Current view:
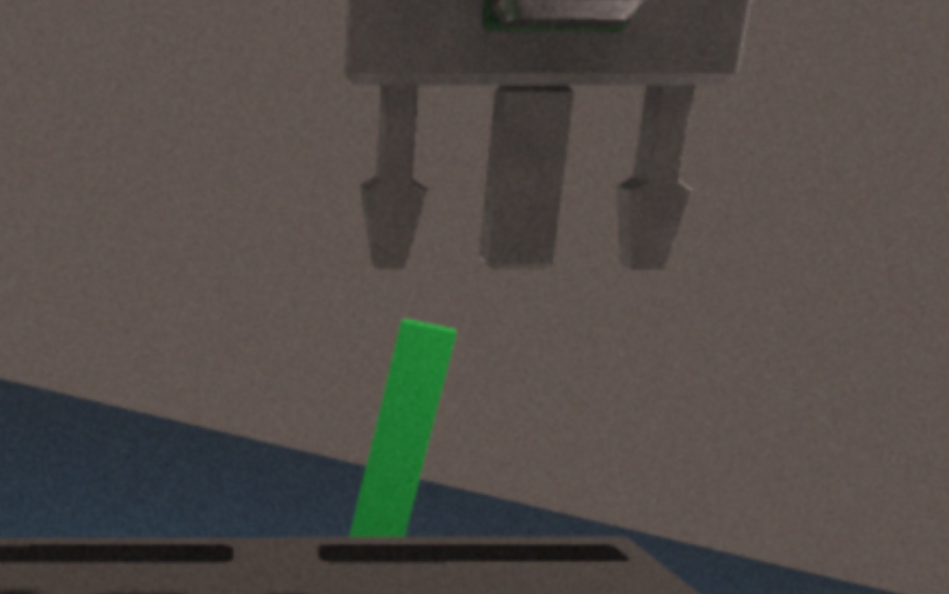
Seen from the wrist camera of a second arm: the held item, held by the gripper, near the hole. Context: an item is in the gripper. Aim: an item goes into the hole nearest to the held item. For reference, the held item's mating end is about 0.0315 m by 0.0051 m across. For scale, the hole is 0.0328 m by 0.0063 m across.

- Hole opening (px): [470, 552]
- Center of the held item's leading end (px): [514, 265]
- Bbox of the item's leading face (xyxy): [370, 260, 666, 270]
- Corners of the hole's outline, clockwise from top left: [314, 544], [612, 543], [633, 561], [320, 562]
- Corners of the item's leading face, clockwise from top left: [370, 260], [649, 262], [666, 270], [374, 268]
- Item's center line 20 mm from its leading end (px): [538, 45]
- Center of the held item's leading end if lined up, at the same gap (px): [491, 266]
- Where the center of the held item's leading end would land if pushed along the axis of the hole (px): [491, 546]

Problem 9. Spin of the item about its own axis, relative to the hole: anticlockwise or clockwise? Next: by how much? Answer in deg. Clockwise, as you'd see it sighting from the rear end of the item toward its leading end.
Clockwise, 3°

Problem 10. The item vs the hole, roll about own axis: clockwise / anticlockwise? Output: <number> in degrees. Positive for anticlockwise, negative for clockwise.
-3

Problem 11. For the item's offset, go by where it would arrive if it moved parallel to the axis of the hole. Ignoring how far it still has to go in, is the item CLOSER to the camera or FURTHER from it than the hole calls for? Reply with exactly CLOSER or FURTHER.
FURTHER

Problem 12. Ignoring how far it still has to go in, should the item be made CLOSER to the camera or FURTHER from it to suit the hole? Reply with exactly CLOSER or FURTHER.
CLOSER

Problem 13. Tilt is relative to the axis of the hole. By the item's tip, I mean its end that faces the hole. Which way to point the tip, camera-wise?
Toward the camera.

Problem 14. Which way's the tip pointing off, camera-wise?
Away from the camera.

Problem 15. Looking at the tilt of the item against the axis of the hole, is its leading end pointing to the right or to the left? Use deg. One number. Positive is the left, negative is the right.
2

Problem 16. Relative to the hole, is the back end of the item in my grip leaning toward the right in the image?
Yes
